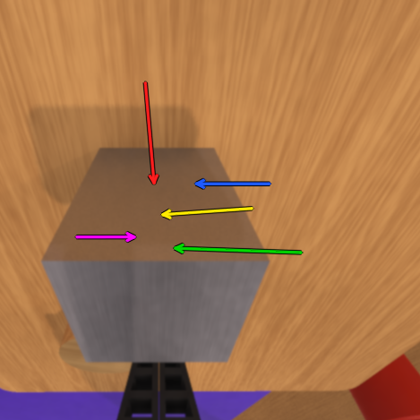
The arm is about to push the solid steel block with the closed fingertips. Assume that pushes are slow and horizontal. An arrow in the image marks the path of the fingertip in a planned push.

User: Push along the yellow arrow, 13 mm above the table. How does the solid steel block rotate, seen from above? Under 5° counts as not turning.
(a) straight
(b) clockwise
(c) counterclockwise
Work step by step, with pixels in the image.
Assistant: The push goes from [251, 208] to [162, 214].
In the image, it goes mostly left.
The center of mass is at [156, 243]. Projected to the push's height, it's at [157, 215].
The push's line passes through the center of mass.
Pushing left, through the center of mass, slides it with almost no turn.
Answer: a
